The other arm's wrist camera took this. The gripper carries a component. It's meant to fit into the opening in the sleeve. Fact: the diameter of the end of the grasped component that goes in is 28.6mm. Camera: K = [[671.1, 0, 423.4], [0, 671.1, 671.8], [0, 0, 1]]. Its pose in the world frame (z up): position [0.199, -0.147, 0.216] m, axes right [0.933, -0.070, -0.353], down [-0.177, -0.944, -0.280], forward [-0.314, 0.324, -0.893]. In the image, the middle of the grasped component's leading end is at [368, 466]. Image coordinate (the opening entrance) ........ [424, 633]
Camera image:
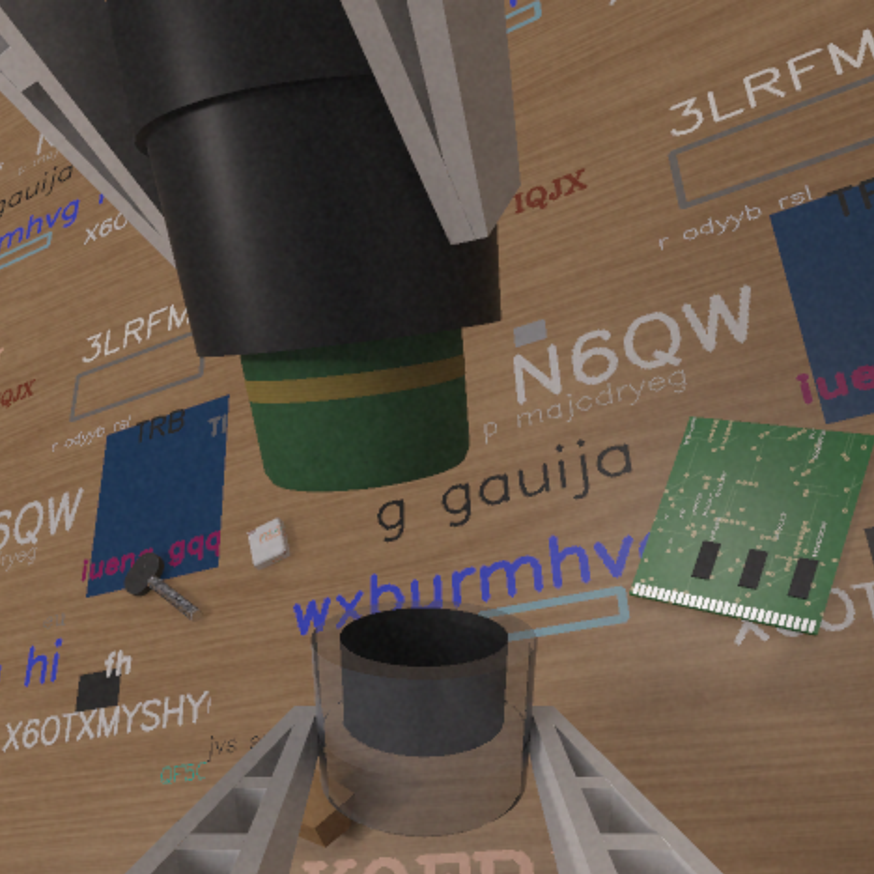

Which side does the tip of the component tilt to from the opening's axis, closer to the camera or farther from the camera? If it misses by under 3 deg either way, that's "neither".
Farther
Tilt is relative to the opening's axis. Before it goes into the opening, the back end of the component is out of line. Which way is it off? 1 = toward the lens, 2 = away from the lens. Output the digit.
1
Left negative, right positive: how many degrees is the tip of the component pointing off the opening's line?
6.2°
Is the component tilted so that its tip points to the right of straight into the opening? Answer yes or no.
yes
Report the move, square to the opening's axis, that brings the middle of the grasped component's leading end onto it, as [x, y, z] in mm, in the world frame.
[4.4, 8.5, -12.3]
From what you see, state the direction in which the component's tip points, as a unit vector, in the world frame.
[-0.21, -0.67, -0.71]
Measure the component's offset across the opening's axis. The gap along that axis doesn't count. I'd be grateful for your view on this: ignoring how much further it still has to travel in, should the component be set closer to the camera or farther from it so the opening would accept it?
farther
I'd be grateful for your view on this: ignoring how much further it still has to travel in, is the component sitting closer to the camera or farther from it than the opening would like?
closer
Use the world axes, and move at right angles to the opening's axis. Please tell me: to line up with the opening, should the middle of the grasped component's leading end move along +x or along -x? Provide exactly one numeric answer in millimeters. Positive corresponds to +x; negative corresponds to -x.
4
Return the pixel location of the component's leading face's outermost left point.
[273, 477]
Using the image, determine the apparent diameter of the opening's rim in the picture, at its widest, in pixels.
168 px
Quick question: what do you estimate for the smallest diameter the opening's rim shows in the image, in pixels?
59 px
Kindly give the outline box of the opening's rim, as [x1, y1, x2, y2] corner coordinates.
[339, 607, 507, 666]
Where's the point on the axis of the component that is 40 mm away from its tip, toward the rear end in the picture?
[317, 101]
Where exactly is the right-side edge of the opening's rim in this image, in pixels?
[507, 632]
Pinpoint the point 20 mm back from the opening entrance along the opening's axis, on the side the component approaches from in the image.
[424, 519]
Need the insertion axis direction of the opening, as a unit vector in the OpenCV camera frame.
[0.00, 0.92, 0.40]
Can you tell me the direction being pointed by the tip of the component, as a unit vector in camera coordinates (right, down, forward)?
[0.10, 0.87, 0.48]
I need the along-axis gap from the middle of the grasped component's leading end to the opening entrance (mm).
30 mm
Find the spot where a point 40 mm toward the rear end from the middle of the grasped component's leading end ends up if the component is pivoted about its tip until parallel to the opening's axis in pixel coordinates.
[358, 109]
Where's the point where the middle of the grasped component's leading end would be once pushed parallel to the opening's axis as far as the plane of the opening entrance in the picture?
[374, 663]
